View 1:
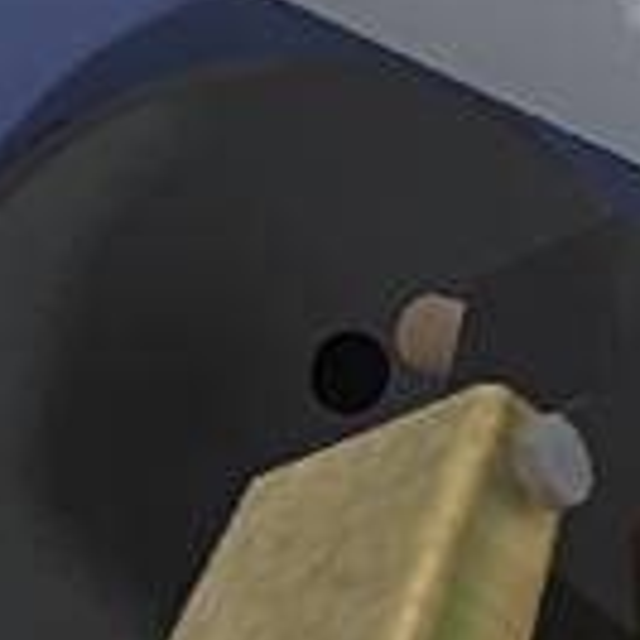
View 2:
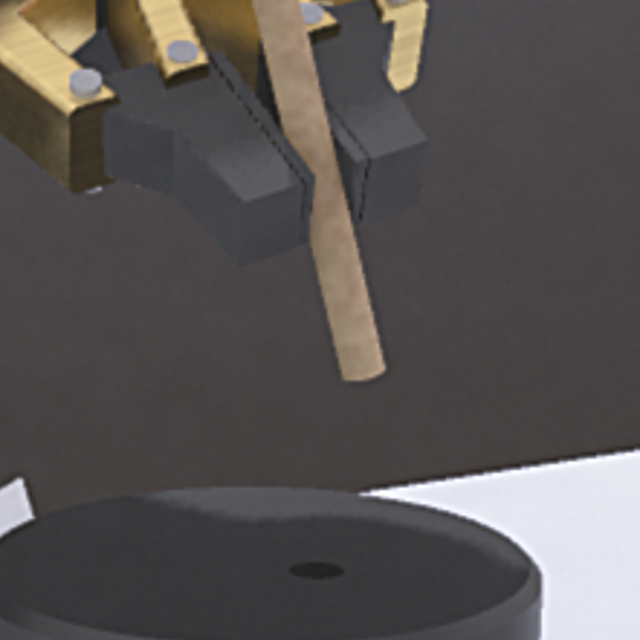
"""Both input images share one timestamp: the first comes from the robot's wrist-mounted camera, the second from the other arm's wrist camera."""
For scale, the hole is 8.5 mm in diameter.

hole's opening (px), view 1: (350, 372)
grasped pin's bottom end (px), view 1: (428, 332)
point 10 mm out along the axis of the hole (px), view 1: (386, 378)
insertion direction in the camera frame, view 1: [-0.50, 0.09, 0.86]
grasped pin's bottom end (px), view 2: (363, 372)
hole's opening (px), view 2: (316, 570)
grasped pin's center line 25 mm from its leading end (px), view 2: (325, 212)
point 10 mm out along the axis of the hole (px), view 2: (318, 506)
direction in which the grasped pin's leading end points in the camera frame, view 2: [0.21, 0.91, 0.35]
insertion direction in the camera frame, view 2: [-0.03, 0.97, 0.22]
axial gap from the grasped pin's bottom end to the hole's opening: 30 mm
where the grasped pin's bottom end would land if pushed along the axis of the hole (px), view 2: (358, 568)
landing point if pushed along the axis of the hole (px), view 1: (312, 323)
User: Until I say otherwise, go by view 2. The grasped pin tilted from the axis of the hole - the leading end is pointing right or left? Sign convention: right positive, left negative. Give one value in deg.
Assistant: +14
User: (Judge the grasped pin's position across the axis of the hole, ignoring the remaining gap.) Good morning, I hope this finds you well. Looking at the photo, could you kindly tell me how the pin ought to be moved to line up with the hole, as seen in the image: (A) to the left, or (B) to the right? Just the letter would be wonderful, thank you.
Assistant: A
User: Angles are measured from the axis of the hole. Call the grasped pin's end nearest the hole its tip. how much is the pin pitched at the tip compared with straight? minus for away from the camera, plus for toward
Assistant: -8°
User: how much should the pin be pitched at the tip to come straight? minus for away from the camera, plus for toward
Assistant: +8°
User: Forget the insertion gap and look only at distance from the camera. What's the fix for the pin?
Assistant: Move it toward the camera.
